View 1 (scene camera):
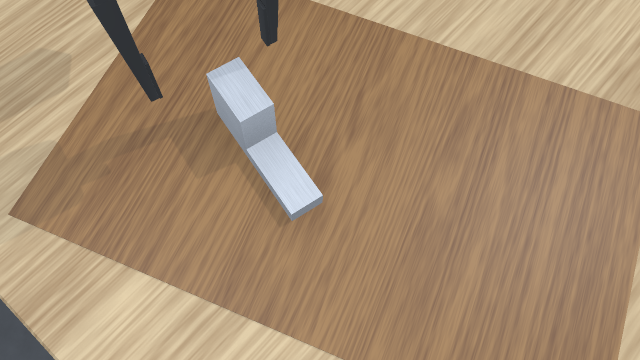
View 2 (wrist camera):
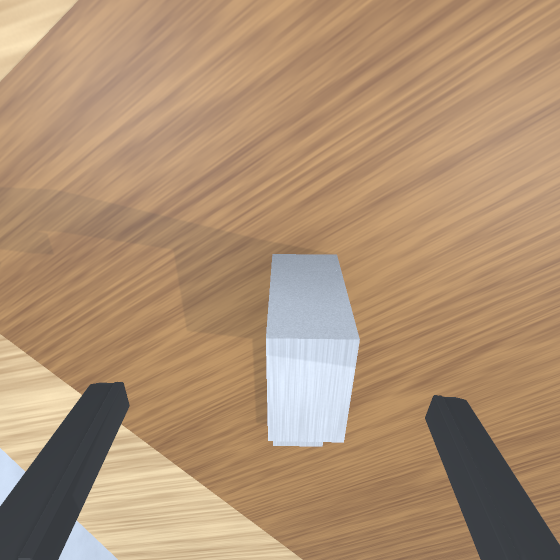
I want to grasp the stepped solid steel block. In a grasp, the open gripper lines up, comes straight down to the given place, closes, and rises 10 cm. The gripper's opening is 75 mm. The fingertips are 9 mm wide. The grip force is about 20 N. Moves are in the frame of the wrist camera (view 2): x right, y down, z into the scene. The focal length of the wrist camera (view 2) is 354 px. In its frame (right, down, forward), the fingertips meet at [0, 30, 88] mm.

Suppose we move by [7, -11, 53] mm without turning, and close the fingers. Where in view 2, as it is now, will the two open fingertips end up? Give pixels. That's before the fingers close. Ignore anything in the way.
[202, 322] and [389, 330]

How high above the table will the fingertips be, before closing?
14 mm

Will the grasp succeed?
Yes.

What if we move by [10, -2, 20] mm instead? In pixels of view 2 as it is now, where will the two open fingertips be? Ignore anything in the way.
[187, 366] and [432, 376]

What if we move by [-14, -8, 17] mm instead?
[104, 349] and [357, 359]

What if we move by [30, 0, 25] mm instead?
[255, 368] and [489, 378]

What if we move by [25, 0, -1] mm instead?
[225, 395] and [530, 407]
